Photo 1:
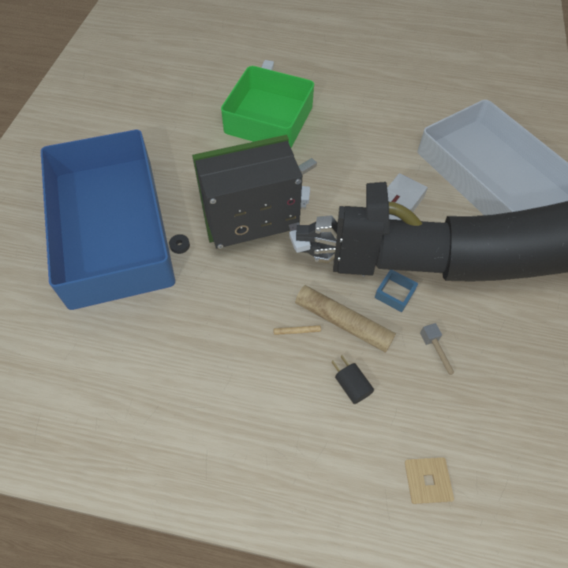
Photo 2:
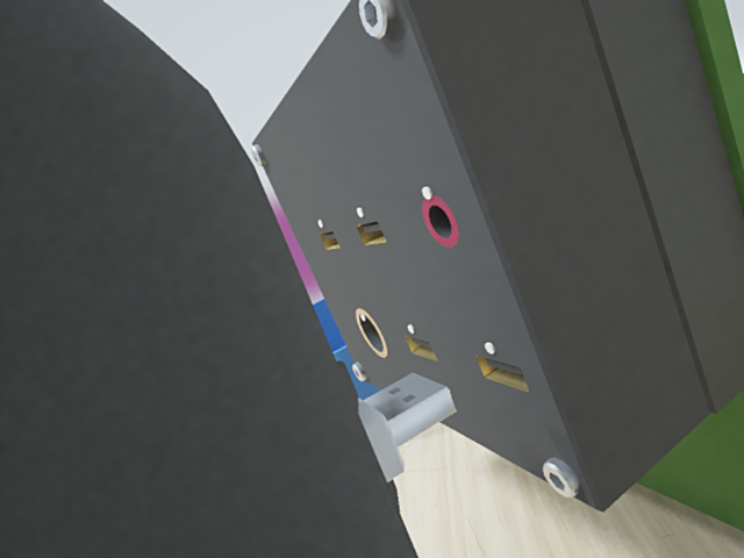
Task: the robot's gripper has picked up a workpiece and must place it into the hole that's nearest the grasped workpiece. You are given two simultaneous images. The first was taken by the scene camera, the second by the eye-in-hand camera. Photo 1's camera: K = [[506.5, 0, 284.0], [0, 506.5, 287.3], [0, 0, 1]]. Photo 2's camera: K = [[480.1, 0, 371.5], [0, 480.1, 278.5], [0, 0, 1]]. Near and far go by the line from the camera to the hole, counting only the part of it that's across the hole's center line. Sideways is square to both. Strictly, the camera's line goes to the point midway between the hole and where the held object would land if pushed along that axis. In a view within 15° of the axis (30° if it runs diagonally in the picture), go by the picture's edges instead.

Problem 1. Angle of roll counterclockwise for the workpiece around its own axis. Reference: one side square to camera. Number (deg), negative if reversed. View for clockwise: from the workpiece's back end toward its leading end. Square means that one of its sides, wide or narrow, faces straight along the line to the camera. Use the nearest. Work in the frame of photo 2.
-26

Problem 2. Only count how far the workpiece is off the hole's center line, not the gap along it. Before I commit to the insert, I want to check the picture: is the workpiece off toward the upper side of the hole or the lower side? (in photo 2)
It's off toward the upper side in the picture.

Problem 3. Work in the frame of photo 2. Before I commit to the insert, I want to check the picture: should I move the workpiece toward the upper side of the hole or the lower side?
Move it toward the lower side in the picture.

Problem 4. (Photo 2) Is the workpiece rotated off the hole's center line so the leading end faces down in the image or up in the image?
Down

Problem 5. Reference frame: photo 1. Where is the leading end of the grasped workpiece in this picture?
(293, 224)

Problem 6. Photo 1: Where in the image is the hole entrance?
(290, 218)

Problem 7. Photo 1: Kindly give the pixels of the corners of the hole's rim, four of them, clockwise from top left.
(285, 218), (295, 216), (295, 218), (285, 221)

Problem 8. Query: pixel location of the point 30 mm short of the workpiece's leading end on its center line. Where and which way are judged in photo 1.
(301, 244)

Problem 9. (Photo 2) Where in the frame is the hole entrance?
(501, 373)

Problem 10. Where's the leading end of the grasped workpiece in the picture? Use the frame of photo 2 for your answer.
(434, 390)

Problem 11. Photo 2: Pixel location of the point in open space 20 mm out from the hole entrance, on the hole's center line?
(412, 434)

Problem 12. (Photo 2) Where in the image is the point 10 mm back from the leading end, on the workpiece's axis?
(384, 419)

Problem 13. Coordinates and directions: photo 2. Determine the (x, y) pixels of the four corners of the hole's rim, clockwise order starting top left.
(475, 355), (520, 367), (529, 392), (484, 377)

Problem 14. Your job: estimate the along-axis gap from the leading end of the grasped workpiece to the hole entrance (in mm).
13.1 mm

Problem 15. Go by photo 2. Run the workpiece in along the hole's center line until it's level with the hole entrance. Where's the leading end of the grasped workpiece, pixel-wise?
(491, 351)

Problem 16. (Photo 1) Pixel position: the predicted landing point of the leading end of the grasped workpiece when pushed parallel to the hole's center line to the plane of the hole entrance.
(290, 216)
